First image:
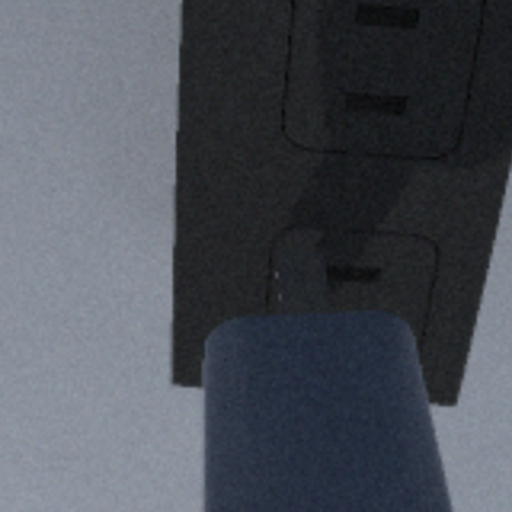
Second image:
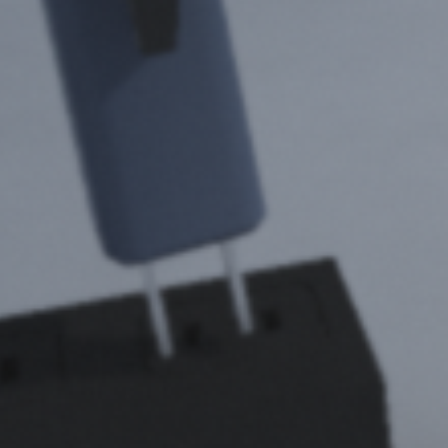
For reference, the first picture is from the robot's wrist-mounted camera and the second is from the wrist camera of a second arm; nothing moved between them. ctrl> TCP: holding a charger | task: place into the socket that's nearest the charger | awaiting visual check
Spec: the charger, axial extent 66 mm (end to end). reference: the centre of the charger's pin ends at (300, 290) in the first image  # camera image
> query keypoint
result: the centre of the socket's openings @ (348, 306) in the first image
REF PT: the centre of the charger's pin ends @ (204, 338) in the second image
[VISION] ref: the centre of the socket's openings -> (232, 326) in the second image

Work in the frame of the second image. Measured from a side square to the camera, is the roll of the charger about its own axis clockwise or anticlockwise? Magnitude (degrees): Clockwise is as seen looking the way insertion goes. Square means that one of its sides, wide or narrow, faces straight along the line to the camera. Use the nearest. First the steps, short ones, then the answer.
Across its tip, its midline runs from (160, 351) to (248, 325)
Square to the camera, that would run from (159, 350) to (249, 327)
So it's rolled about 5° anticlockwise
Answer: anticlockwise, 5°
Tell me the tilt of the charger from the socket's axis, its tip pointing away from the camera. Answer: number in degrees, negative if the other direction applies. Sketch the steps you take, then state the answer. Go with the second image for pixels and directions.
If it were straight, the charger would be seen about 62° from end-on
It's seen about 67° from end-on
Its back end leans 67 - 62 = 5° further from the camera, so its tip points nearer to the camera
Answer: -5
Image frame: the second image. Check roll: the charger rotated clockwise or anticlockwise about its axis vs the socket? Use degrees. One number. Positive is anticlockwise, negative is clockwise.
5
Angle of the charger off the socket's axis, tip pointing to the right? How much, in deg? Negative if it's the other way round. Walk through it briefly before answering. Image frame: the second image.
Tip at (204, 338)
30 mm back along its center line: (165, 159)
If it were straight, that would be at (181, 162)
The difference has a component of 15.3 px to the left
At about 6.68 px/mm, that's 15.3 / 6.68 = 2.3 mm
Its back end leans asin(2.3 / 30) = 4° that way, so its tip points to the right
Answer: 4
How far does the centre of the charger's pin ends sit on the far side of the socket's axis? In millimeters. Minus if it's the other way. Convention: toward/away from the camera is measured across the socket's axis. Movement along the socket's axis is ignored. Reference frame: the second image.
-7.4
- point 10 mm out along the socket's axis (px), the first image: (348, 355)
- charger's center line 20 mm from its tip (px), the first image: (310, 387)
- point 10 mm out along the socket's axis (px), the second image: (225, 271)
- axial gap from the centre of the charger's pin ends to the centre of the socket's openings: 2.7 mm
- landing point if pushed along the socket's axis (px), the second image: (207, 353)
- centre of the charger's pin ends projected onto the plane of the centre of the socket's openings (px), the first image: (300, 278)
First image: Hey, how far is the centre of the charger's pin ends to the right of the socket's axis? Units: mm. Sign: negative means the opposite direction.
-6.8
